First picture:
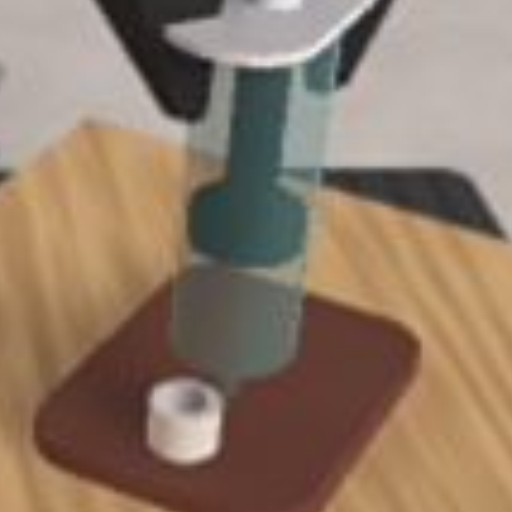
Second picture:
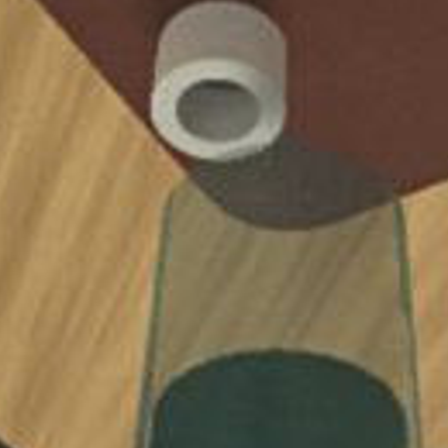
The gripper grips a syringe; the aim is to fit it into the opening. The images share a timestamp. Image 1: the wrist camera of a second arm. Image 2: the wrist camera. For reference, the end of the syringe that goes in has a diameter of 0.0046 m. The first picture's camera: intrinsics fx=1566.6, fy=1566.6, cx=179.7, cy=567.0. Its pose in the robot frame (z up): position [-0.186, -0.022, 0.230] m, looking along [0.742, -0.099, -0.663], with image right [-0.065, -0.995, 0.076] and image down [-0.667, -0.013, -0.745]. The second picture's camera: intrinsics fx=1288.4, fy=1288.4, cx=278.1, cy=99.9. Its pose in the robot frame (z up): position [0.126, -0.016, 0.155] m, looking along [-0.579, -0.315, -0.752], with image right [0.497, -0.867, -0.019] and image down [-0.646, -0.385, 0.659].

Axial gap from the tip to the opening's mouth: 0.2 cm
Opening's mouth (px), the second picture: (218, 111)
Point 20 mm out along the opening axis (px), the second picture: (205, 266)
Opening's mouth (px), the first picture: (186, 400)
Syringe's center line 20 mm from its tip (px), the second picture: (282, 307)
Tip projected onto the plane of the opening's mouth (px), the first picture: (225, 400)
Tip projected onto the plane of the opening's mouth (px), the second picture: (285, 136)
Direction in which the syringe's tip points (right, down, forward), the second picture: [0.02, -0.66, 0.75]
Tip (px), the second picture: (285, 148)
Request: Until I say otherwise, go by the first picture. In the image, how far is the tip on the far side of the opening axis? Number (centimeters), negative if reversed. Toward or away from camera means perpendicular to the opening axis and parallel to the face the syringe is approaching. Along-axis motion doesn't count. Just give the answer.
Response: 0.1
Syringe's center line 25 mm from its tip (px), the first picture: (240, 274)
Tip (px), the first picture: (226, 392)
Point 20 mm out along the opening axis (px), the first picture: (195, 307)
